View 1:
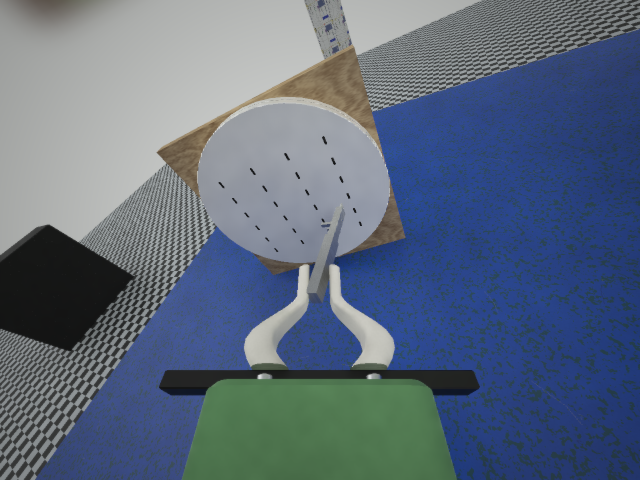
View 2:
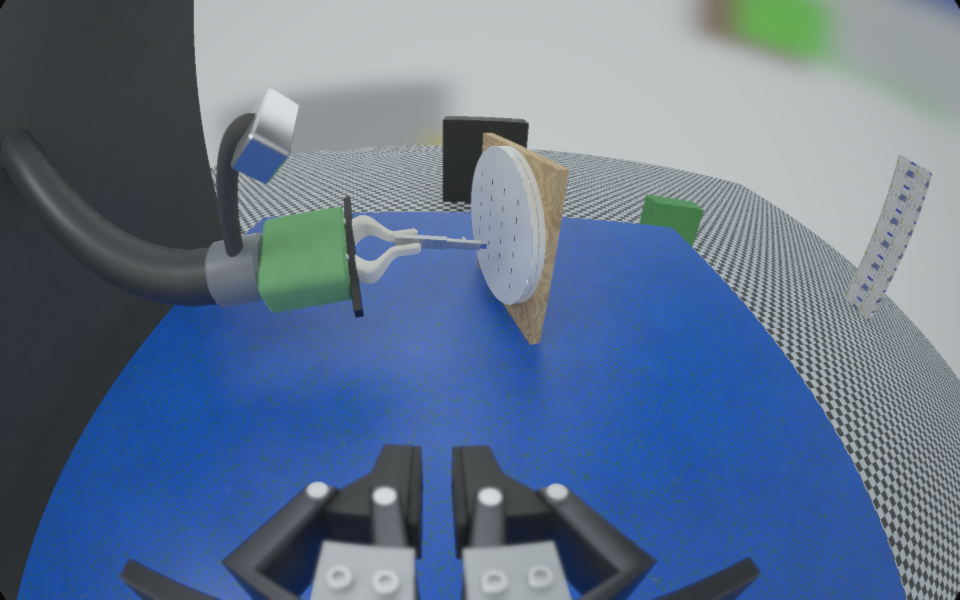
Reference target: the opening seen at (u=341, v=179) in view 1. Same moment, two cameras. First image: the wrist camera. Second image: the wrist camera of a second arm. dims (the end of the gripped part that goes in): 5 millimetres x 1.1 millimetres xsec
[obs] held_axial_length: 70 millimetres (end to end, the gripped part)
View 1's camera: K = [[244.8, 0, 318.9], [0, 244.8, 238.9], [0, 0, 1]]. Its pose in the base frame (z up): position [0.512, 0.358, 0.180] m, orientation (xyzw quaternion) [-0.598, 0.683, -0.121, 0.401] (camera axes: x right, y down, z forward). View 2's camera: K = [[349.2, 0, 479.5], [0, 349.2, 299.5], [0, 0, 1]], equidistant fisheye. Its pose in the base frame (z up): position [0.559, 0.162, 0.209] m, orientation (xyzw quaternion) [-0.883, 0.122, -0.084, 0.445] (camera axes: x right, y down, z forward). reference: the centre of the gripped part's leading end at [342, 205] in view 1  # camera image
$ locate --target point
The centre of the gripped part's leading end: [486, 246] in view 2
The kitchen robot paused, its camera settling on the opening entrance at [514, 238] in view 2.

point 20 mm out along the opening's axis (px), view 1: [343, 196]
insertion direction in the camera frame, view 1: [0.00, -0.71, 0.70]
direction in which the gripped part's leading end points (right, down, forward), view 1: [0.25, -0.69, 0.68]
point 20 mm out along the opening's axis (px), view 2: [490, 241]
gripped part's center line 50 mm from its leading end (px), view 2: [421, 241]
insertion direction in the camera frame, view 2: [0.94, -0.16, 0.29]
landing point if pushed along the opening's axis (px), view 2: [512, 243]
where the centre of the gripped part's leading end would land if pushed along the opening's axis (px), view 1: [340, 187]
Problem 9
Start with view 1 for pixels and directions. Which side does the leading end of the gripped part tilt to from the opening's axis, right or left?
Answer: right
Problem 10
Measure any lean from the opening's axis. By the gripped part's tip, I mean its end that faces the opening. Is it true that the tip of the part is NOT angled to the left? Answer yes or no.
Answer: yes
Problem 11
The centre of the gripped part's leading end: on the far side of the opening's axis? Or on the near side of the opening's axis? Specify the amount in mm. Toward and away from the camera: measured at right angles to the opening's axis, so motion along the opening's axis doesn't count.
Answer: far side, 5.9 mm
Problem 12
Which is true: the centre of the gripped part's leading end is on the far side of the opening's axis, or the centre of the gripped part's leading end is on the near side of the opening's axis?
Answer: far side
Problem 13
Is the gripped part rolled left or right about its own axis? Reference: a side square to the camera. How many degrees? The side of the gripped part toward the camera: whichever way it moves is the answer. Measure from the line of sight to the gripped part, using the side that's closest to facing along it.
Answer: Hard to tell from this view: probably between 35° left and 2° right. I'd look again from closer, or from another side.
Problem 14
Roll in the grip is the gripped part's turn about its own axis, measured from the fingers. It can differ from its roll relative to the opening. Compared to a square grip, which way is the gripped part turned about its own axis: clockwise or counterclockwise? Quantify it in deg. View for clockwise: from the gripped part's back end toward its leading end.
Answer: Hard to tell from this view: probably between 2° clockwise and 36° counterclockwise. A closer look or another angle would help.
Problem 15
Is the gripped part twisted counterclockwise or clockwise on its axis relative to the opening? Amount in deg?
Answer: Hard to tell from this view: probably between 12° clockwise and 25° counterclockwise. I'd look again from closer, or from another side.
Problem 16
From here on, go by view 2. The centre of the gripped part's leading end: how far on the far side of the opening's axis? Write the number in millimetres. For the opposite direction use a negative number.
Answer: +5.1
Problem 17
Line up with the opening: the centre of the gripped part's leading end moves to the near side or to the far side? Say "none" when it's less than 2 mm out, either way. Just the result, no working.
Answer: near side
